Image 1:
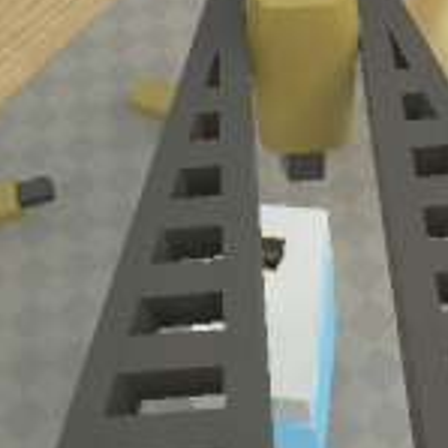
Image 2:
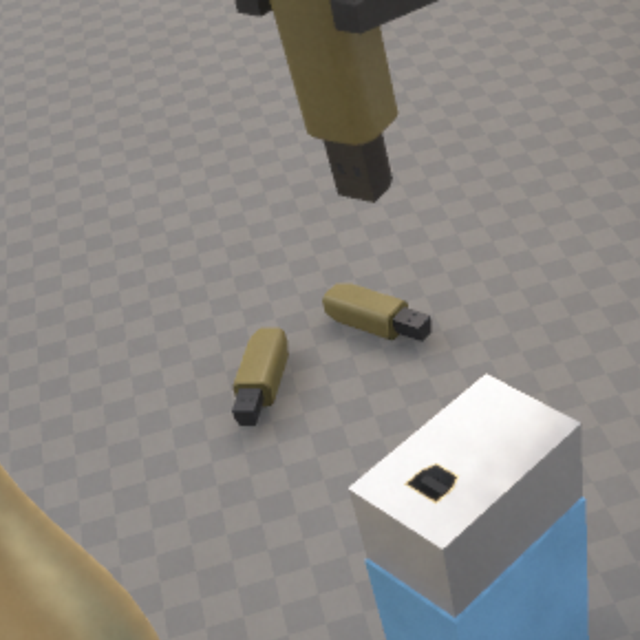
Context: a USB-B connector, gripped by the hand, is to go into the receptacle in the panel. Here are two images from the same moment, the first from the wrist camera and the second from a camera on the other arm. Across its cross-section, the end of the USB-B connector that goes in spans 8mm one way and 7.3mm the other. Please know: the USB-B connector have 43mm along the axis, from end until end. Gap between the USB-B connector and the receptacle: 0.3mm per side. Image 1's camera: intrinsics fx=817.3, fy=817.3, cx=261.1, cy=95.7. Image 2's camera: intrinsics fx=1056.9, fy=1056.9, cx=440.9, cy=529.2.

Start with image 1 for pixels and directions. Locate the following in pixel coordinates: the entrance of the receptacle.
[264, 253]
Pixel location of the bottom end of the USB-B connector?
[304, 161]
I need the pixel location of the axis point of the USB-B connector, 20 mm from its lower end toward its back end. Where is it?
[303, 90]
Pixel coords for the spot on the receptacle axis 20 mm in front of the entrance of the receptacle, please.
[256, 216]
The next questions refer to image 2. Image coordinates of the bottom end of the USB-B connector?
[368, 188]
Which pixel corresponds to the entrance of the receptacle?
[434, 481]
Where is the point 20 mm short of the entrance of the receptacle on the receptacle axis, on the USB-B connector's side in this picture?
[421, 411]
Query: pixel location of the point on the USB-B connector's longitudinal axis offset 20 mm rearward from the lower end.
[341, 78]
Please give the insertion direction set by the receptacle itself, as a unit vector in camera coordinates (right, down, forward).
[0.12, 0.65, 0.75]
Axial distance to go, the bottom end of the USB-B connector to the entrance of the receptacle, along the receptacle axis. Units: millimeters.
59.8 mm
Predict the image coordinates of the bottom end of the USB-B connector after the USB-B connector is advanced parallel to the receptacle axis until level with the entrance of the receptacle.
[414, 434]
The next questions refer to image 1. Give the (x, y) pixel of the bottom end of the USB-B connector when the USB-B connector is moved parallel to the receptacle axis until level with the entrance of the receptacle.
[317, 290]
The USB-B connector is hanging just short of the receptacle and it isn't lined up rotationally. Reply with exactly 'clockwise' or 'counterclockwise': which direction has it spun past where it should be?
counterclockwise
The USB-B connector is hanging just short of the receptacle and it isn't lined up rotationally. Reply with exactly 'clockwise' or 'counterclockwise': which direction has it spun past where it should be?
counterclockwise
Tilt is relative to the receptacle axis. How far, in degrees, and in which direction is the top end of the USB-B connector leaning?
2.4° to the right
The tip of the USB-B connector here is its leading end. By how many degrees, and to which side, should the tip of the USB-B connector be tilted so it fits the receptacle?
2.4° to the right
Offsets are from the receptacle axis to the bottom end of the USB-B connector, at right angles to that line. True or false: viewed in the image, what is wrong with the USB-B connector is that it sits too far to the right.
True
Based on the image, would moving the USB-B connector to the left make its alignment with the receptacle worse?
No
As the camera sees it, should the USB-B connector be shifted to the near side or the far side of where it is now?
the far side
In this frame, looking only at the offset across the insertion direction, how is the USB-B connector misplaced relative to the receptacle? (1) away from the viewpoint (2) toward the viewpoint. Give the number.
2
